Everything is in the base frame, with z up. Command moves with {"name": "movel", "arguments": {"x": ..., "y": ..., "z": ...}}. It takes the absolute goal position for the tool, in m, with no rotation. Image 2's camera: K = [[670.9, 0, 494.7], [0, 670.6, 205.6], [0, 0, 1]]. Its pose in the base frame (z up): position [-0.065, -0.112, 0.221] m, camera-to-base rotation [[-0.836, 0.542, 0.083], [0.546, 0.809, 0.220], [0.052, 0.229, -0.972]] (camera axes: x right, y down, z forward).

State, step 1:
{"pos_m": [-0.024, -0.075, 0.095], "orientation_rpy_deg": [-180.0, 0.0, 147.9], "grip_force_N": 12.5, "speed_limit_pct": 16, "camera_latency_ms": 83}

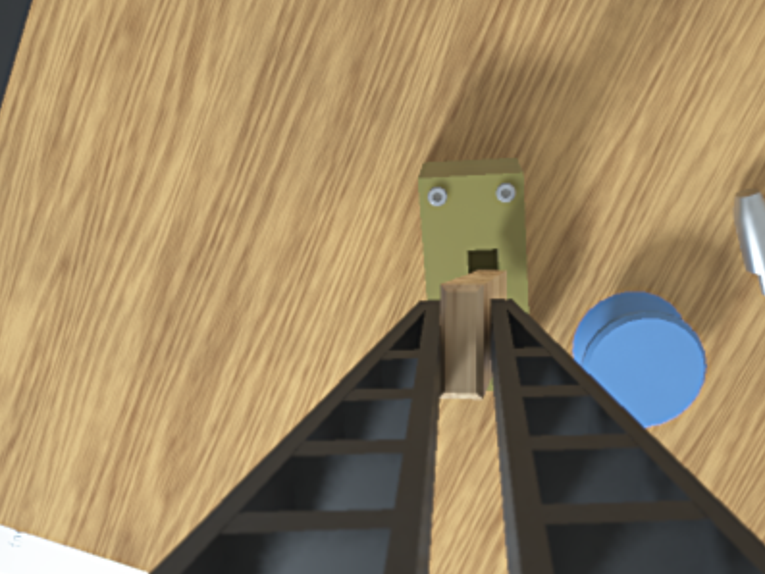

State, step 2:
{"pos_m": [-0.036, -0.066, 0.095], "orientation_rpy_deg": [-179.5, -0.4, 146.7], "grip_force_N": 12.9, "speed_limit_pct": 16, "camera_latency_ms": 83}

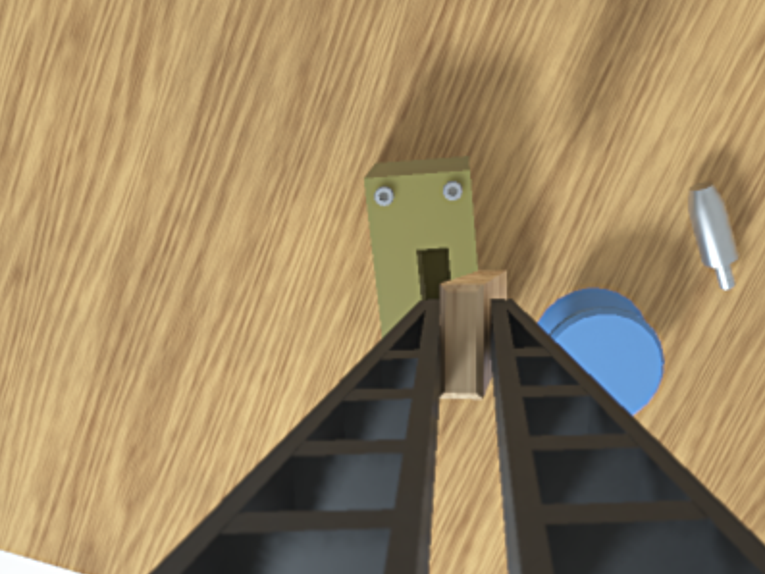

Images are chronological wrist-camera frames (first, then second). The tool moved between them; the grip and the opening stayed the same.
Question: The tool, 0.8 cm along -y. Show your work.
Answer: Now at [-0.036, -0.066, 0.095]
Move by [0.000, -0.008, 0.000]
x: -0.036 + 0.000 = -0.036
y: -0.066 - 0.008 = -0.074
z: 0.095 + 0.000 = 0.095
Answer: {"name": "movel", "arguments": {"x": -0.036, "y": -0.074, "z": 0.095}}

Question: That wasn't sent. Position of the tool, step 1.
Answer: [-0.024, -0.075, 0.095]
